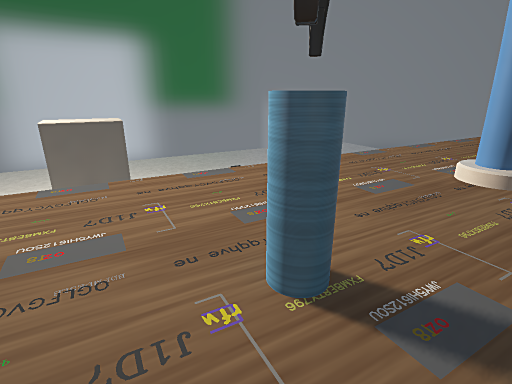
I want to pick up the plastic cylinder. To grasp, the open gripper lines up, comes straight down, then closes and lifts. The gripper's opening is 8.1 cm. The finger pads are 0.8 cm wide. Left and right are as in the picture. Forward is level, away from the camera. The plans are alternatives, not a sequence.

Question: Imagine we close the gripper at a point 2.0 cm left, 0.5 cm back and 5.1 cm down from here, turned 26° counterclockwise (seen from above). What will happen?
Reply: It slips out as the fingers close.

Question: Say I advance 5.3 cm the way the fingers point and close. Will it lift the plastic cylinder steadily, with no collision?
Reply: Yes.

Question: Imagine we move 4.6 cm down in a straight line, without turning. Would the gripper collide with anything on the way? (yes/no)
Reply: no
